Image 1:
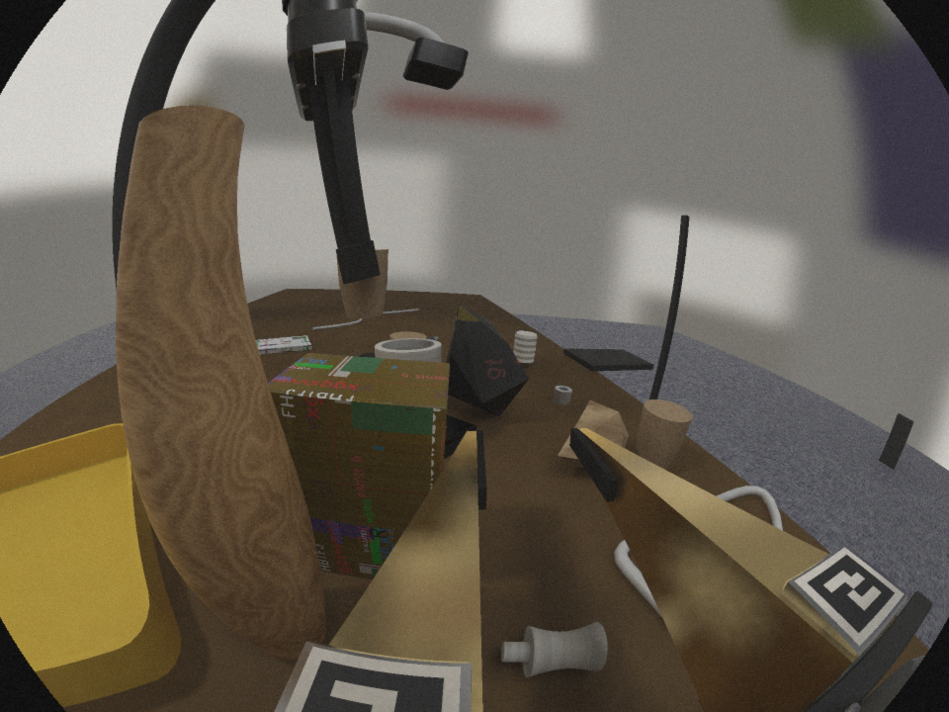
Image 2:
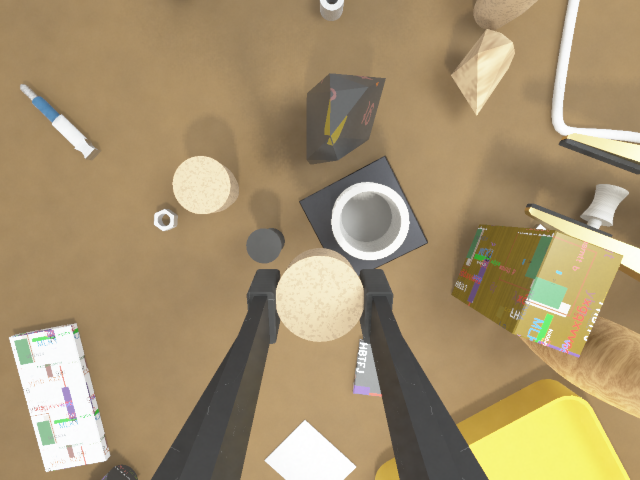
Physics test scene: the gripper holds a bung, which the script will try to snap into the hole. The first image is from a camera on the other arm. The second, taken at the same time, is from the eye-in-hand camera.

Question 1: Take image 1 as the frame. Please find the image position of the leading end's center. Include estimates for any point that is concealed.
[364, 314]

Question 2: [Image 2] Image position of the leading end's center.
[320, 271]

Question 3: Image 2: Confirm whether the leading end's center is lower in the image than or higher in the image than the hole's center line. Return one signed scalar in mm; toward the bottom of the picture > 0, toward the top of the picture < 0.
23.0

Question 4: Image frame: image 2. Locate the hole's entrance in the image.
[370, 222]

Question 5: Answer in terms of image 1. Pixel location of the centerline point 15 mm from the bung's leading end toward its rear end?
[363, 291]

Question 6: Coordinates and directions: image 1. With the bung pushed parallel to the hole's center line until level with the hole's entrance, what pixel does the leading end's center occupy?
[366, 339]

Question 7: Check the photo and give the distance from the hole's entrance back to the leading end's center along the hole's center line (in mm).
16.3 mm

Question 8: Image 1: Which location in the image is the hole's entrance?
[407, 344]

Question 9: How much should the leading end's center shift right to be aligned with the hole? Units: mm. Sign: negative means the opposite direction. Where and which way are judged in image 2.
24.4

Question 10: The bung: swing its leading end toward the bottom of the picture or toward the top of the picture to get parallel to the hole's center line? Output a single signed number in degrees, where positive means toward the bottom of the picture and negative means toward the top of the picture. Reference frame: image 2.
1.5

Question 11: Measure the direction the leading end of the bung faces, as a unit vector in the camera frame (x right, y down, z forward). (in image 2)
[0.00, -0.16, 0.99]

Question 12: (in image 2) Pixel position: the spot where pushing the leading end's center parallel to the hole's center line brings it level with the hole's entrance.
[322, 265]

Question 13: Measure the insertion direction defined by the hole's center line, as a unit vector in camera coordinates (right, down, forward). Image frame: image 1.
[-0.01, 0.97, 0.23]

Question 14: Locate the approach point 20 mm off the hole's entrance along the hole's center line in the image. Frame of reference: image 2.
[372, 225]

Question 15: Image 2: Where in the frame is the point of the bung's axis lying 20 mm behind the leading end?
[320, 283]

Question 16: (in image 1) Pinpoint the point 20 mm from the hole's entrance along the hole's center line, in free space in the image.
[407, 310]

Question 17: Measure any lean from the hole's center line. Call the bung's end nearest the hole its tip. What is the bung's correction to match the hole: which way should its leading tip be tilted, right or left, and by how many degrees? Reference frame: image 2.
Right, 5.1 degrees

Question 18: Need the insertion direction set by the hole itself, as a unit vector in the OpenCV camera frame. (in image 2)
[0.09, -0.13, 0.99]
